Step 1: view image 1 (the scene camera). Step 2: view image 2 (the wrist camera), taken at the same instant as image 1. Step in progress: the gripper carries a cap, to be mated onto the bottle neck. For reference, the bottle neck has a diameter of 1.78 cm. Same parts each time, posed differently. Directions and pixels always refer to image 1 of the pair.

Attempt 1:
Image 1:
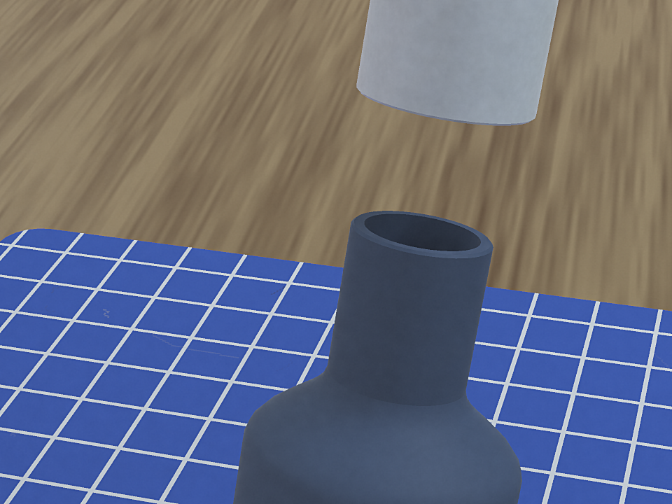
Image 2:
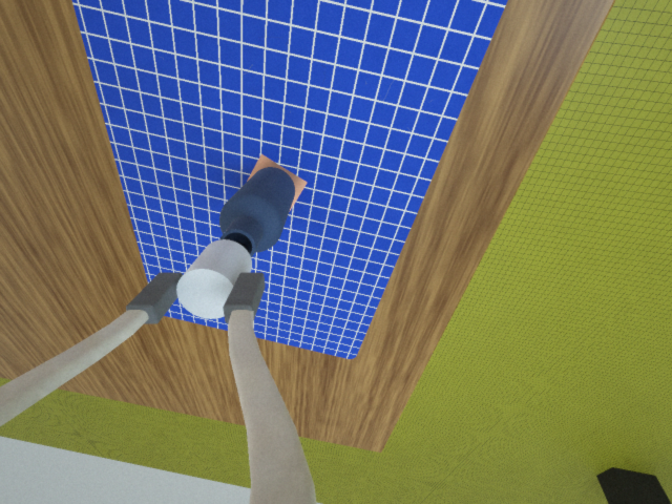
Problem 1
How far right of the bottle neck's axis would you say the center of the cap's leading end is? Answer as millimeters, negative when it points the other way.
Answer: 0.0

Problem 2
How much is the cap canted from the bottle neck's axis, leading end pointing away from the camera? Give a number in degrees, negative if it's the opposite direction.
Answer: 0.0
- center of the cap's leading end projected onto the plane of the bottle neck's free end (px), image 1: (422, 231)

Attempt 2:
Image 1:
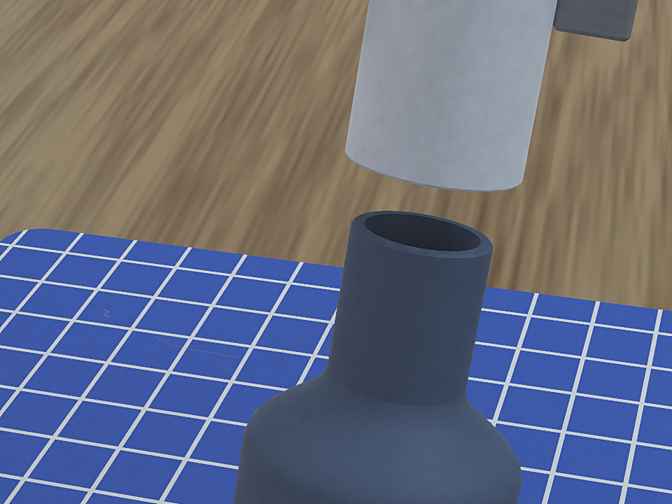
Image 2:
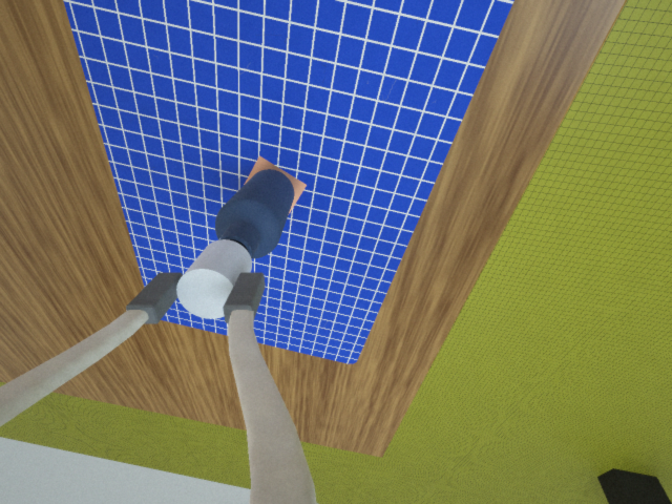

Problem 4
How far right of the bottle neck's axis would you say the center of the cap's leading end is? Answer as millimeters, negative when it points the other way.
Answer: -0.1

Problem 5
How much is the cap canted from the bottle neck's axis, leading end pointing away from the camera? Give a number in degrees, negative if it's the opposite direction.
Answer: 0.0
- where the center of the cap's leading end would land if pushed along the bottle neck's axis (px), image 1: (421, 231)

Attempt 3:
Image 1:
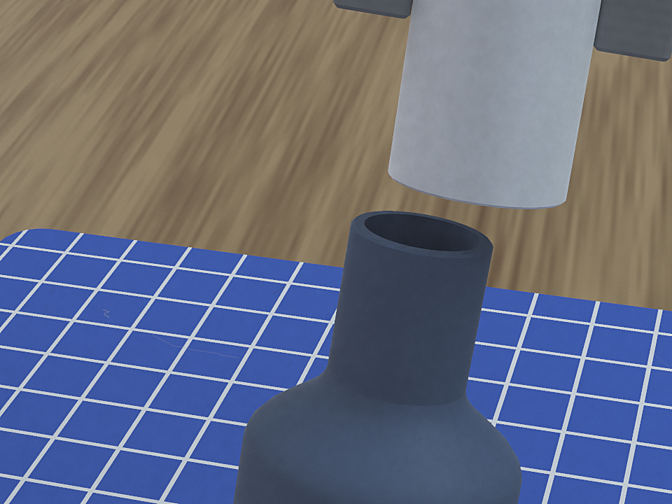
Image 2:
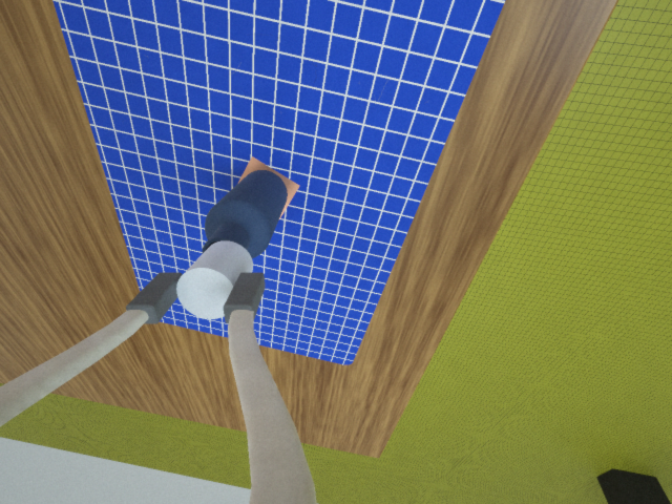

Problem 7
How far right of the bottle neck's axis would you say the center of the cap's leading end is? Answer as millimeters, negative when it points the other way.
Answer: 5.5

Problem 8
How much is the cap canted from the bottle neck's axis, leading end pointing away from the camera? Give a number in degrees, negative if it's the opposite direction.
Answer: -2.1
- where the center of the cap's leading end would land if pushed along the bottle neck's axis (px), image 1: (466, 240)

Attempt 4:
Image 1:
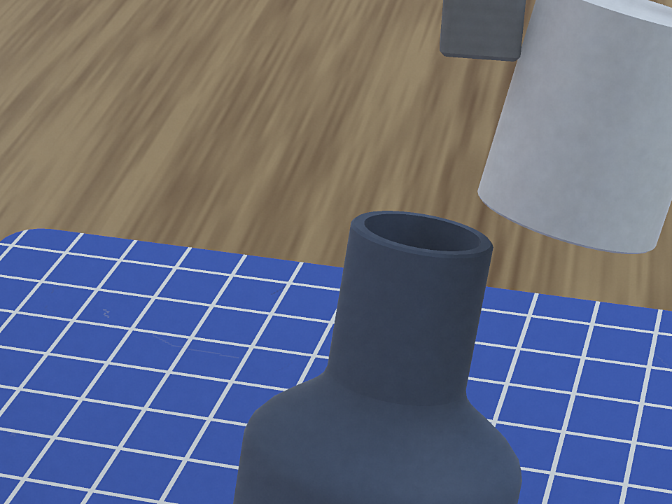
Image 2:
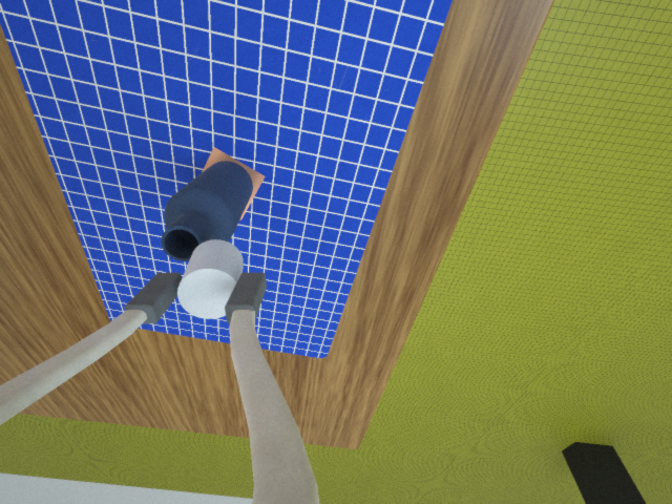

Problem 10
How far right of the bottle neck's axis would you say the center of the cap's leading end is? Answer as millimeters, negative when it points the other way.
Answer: 16.6
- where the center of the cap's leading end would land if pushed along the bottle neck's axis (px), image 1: (555, 268)

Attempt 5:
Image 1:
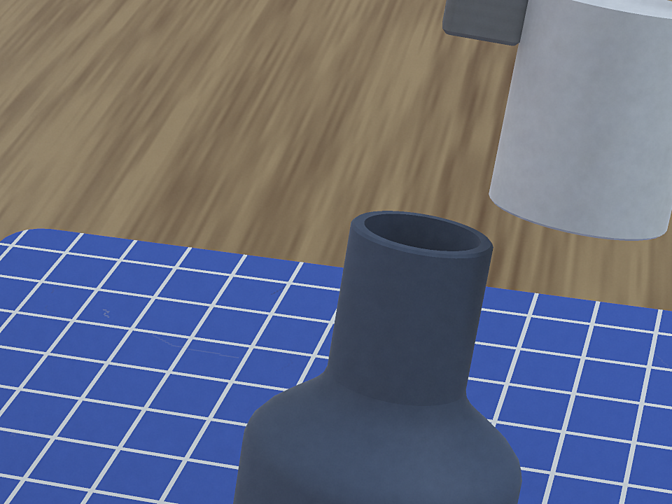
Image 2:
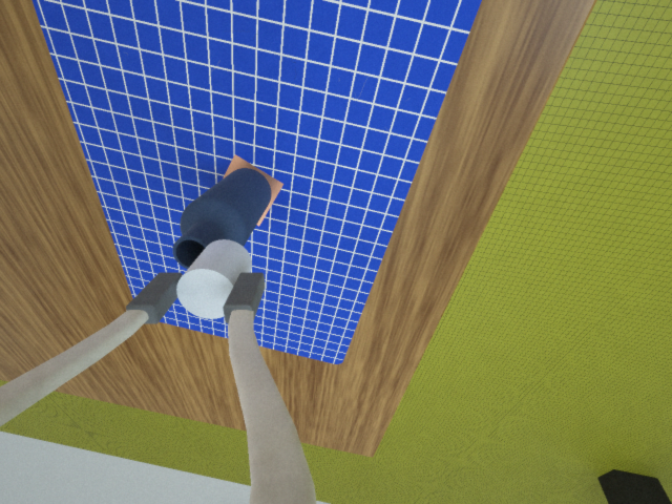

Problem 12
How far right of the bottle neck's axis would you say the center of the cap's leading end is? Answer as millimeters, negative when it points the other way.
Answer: 18.0

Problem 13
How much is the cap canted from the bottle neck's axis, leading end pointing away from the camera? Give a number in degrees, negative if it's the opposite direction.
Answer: -0.3
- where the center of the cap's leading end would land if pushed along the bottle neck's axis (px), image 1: (567, 257)

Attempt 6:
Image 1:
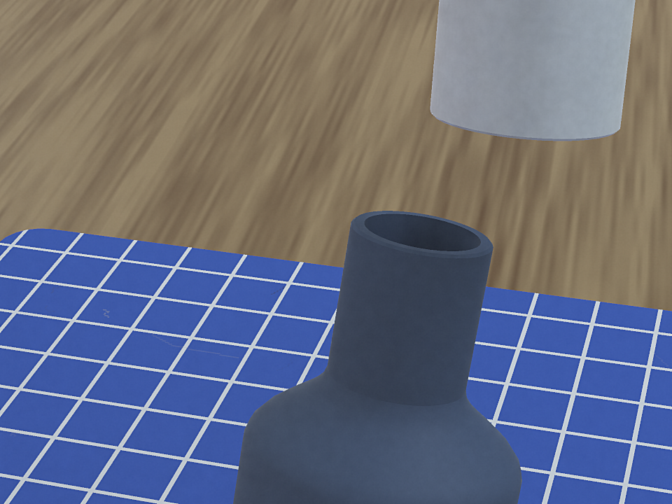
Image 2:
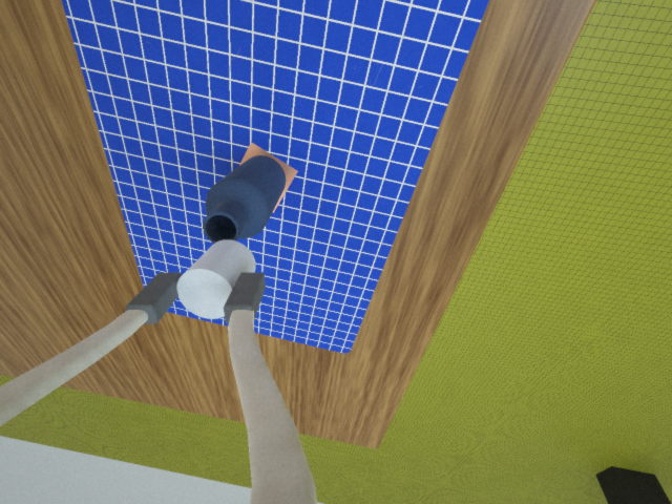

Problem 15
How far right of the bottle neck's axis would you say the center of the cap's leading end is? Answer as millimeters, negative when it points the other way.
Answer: 9.5
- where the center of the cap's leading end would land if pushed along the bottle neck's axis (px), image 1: (496, 263)
